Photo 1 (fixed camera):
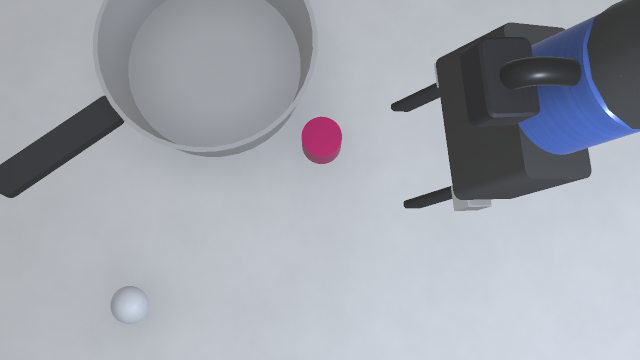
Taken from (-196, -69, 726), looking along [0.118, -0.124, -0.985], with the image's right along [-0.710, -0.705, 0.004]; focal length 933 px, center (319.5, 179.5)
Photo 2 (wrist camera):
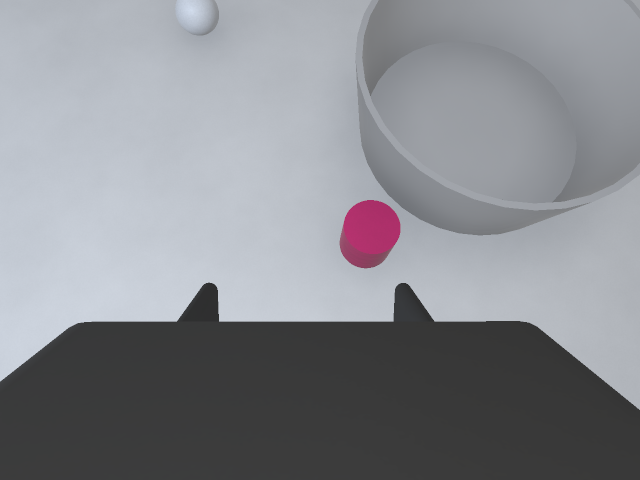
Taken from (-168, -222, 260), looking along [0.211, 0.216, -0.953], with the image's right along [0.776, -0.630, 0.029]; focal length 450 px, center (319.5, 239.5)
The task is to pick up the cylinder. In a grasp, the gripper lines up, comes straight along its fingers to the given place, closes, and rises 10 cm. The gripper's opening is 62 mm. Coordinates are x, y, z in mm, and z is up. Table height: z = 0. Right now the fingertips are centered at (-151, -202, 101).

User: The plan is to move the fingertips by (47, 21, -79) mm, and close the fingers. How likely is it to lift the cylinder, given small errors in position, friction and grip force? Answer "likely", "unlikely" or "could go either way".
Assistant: could go either way

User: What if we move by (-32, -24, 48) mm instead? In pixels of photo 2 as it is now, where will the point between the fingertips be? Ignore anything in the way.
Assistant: (264, 442)

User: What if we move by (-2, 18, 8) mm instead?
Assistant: (270, 263)
